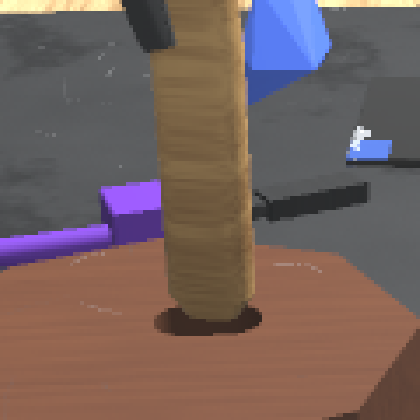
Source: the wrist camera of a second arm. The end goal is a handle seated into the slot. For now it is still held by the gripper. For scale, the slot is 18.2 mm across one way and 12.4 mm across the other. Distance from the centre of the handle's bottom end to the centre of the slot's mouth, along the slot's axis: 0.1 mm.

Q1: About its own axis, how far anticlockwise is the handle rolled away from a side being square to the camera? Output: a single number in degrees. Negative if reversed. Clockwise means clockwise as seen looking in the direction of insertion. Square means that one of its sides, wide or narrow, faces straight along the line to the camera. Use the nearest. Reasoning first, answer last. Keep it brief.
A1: Across its bottom, its midline runs from [188, 309] to [238, 315]
Square to the camera, that would run from [186, 314] to [239, 311]
So it's rolled about 23° clockwise
Answer: -23
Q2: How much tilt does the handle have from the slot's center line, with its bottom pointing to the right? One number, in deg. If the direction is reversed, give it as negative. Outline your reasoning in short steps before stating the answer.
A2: Bottom at [213, 312]
30 mm back along its center line: [202, 140]
If it were straight, that would be at [202, 140]
The difference has a component of 0.0 px to the right
At about 6.33 px/mm, that's 0.0 / 6.33 = 0.0 mm
Its top leans asin(0.0 / 30) = 0° that way
Answer: 0
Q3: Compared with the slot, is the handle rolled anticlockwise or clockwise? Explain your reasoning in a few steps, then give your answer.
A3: Across its bottom, its midline runs from [188, 309] to [238, 315]
Matched to the slot, that would run from [186, 313] to [239, 311]
So it's rolled about 20° clockwise
Answer: clockwise
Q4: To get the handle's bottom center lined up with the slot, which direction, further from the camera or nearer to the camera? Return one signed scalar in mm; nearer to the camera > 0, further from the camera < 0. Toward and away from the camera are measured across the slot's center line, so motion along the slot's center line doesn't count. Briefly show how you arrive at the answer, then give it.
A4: Bottom at [213, 312], slot at [208, 319]
Gap along the axis ≈ 0.1 mm
Pushed straight in, it lands at [213, 313]
Its miss has a component of 5.5 px further from the camera
Scale that way ≈ 2.52 px/mm
Offset = 5.5 / 2.52 = 2.2 mm
Answer: 2.2
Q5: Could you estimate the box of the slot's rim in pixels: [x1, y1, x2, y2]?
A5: [153, 303, 262, 336]
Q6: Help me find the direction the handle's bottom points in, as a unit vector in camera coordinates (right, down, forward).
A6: [0.04, 0.88, 0.47]
